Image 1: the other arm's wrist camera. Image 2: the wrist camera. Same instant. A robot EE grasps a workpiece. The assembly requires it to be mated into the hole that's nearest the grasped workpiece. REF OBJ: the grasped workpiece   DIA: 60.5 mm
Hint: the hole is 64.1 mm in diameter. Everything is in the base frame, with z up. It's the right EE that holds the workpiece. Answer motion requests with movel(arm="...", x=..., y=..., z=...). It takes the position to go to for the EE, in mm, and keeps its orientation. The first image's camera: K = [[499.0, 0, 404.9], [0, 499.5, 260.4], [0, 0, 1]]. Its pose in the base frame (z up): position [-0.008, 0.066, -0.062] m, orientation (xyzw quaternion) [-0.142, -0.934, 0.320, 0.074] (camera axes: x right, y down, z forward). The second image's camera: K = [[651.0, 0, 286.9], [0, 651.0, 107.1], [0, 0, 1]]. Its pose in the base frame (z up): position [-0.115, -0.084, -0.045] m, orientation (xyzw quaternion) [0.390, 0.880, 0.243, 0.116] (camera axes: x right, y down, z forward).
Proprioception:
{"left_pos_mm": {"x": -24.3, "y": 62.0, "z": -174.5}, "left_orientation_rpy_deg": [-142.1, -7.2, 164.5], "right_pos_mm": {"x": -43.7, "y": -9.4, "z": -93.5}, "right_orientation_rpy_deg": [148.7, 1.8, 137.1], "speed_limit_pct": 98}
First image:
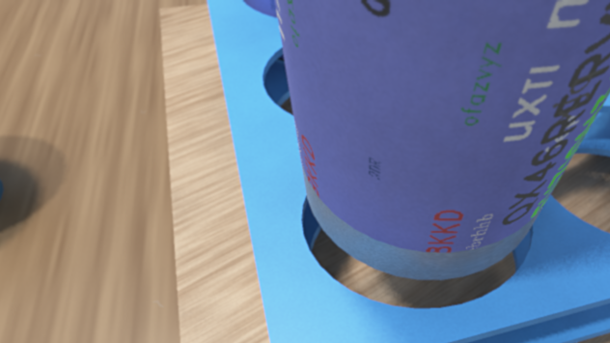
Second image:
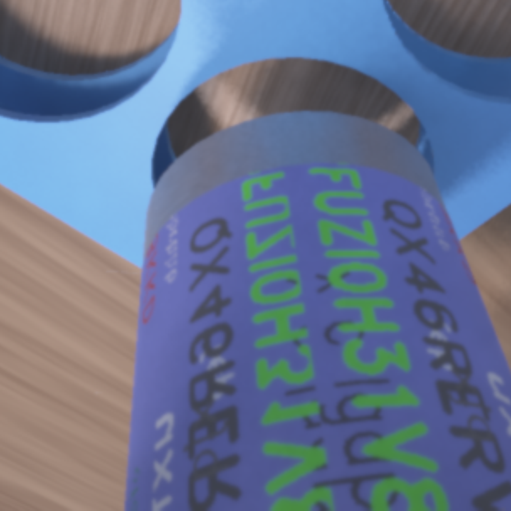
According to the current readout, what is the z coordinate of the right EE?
-93.5

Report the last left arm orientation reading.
[-142.1, -7.2, 164.5]

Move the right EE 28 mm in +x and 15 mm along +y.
movel(arm="right", x=-15.7, y=5.6, z=-93.5)
